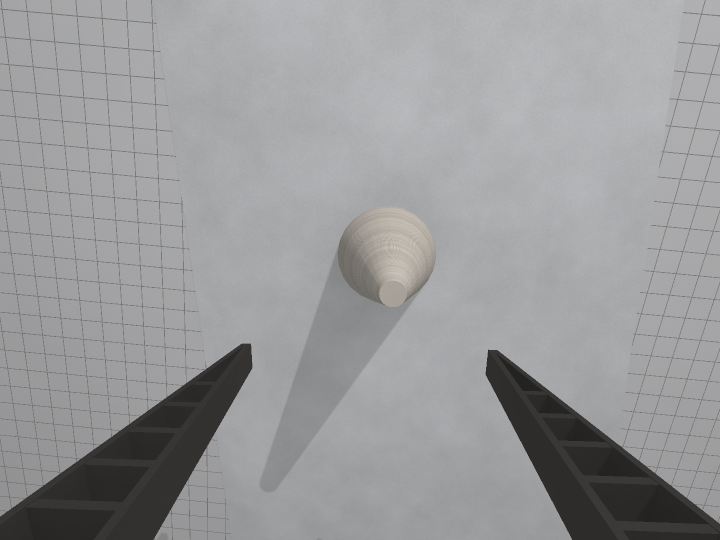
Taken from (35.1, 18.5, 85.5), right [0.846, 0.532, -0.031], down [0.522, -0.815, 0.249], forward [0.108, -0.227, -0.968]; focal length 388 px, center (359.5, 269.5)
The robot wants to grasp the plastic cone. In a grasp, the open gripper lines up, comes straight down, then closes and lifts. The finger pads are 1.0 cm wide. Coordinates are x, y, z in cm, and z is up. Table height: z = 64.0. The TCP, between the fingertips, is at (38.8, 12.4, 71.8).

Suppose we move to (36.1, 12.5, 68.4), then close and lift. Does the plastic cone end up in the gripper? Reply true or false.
false

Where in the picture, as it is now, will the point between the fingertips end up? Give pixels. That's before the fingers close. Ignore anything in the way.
(320, 294)
